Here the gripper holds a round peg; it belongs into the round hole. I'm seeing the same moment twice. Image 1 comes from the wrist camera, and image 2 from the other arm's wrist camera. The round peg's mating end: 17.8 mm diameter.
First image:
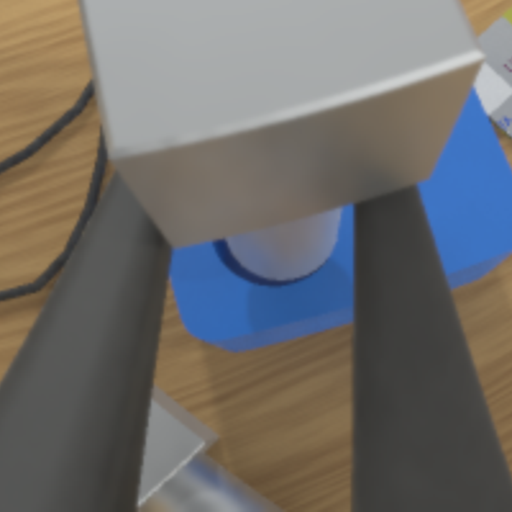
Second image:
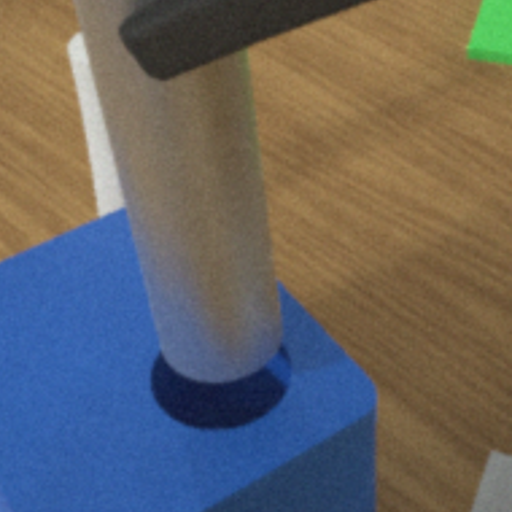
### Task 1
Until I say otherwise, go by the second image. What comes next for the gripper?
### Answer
Move the round peg 1.7 mm toward the camera. Then push it straight in.
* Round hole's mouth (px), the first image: (273, 229)
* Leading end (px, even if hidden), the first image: (281, 231)
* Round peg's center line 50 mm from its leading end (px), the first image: (272, 155)
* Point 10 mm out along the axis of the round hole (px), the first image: (270, 219)
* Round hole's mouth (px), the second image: (221, 372)
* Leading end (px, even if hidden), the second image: (223, 343)
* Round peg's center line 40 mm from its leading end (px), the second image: (182, 123)
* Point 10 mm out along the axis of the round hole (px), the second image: (214, 328)
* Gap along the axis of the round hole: 4.4 mm
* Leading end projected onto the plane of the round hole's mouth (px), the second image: (226, 363)
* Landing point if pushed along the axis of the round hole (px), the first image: (283, 235)
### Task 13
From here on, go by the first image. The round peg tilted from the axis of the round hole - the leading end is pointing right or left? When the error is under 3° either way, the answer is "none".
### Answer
none
